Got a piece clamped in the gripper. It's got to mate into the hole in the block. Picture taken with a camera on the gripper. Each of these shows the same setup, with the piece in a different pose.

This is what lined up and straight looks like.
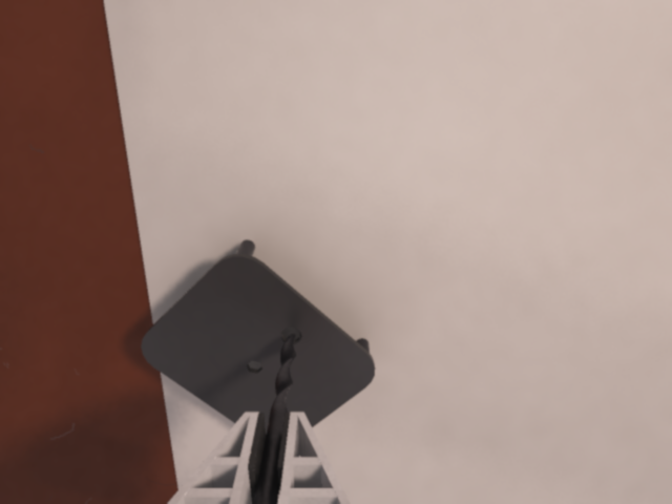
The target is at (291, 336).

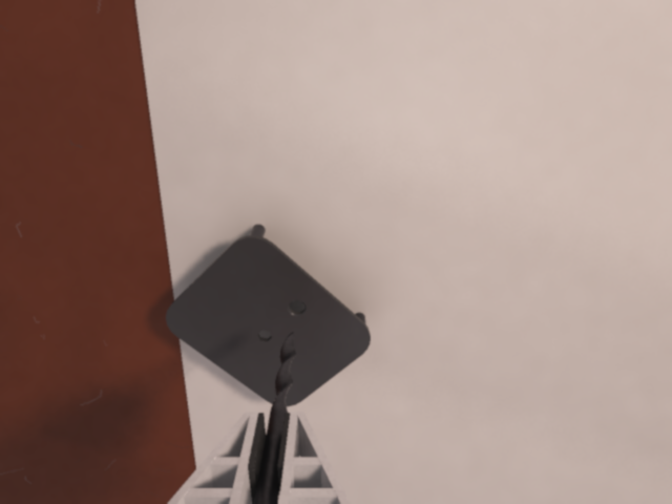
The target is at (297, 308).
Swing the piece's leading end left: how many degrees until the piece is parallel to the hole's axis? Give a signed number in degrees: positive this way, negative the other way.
0.0

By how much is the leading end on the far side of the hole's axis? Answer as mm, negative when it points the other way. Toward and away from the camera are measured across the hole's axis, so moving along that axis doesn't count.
-4

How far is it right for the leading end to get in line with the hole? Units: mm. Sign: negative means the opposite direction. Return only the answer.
1

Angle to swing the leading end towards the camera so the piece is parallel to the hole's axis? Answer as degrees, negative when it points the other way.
0.0

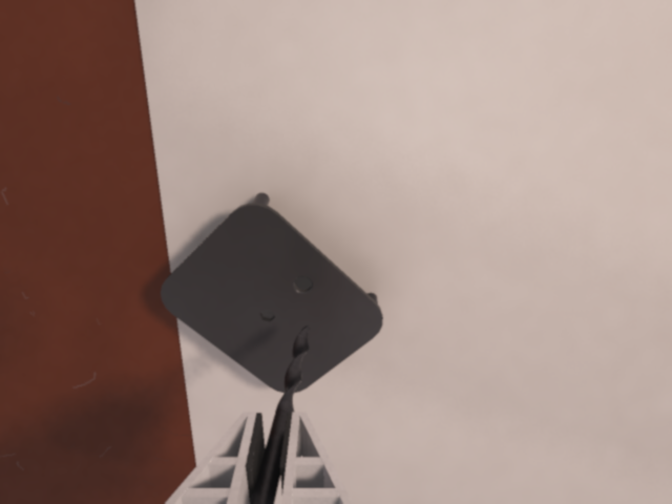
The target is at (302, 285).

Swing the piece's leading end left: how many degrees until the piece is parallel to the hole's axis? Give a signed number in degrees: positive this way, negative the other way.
3.8

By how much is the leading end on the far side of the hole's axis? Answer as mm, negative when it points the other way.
8

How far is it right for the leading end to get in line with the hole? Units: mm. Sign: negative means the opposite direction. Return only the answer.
-3

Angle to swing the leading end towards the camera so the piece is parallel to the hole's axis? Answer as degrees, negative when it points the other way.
-4.4

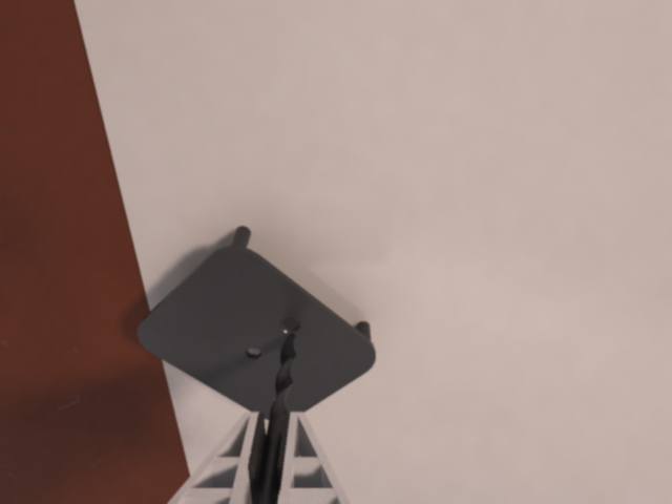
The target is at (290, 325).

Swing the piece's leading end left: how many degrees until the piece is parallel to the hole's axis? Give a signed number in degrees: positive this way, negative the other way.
0.8

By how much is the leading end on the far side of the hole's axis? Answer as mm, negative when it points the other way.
5

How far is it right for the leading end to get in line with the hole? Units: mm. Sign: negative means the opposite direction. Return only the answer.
-1

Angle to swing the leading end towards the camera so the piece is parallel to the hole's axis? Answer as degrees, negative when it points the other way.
8.6

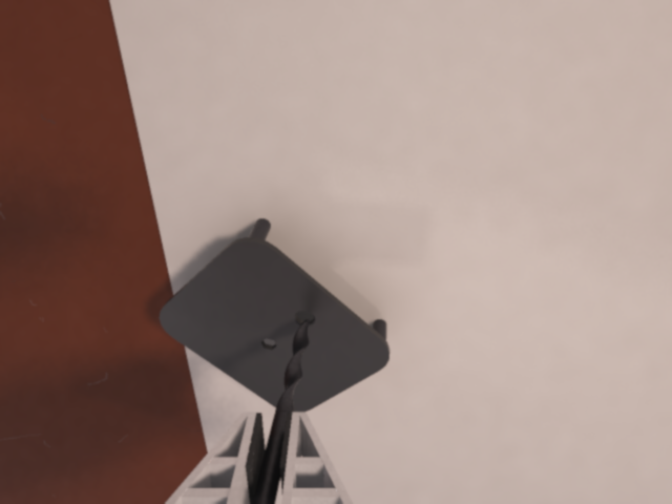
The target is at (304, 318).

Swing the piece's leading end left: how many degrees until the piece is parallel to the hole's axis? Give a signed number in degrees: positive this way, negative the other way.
0.0

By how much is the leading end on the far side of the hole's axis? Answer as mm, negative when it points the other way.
0

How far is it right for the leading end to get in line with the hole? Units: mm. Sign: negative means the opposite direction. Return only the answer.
-1

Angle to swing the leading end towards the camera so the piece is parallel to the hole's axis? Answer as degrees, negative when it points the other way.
0.0

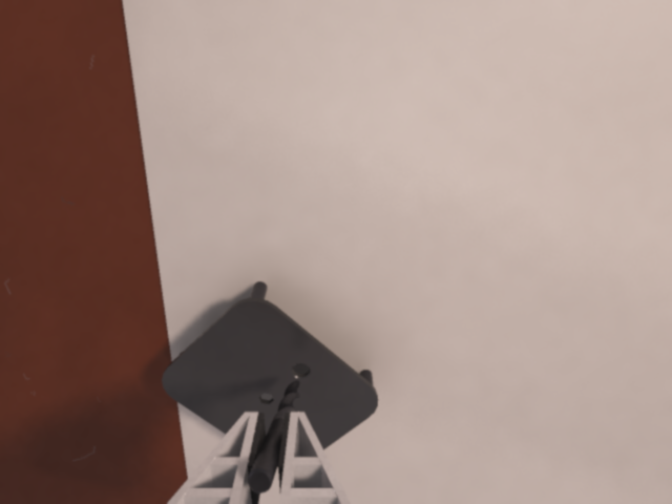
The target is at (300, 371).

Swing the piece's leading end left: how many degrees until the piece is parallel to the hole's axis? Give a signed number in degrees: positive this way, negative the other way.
4.2

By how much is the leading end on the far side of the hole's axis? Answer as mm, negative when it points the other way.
-2

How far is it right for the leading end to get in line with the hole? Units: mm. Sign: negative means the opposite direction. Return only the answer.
1

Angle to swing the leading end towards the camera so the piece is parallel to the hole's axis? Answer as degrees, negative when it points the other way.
24.6

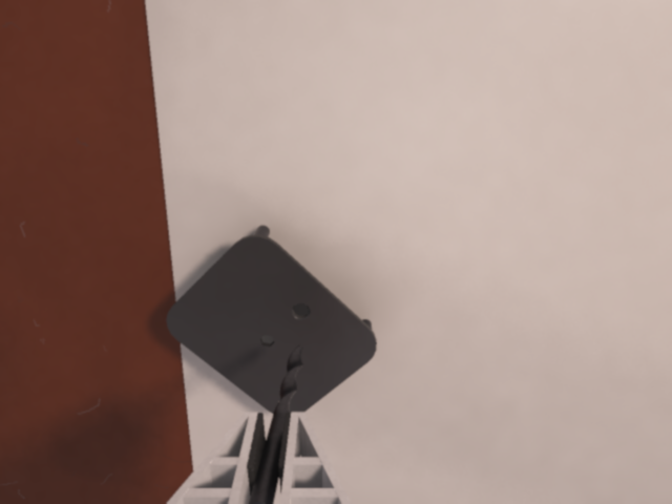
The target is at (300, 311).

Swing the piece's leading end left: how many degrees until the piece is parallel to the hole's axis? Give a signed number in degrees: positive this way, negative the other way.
2.3

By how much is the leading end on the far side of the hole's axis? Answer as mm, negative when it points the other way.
3

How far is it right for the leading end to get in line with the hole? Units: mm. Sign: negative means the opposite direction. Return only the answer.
-1

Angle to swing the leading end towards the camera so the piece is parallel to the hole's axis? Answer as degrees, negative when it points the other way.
3.2

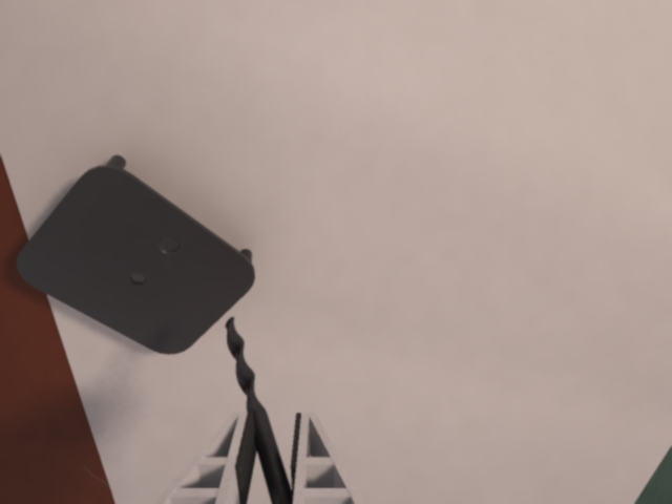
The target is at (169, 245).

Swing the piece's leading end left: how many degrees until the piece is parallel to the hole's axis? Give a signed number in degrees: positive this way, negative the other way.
-15.6

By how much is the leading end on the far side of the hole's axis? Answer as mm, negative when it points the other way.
5

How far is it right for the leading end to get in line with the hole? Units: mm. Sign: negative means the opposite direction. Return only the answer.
-23

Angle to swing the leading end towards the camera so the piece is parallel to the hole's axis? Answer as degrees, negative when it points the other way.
-4.0
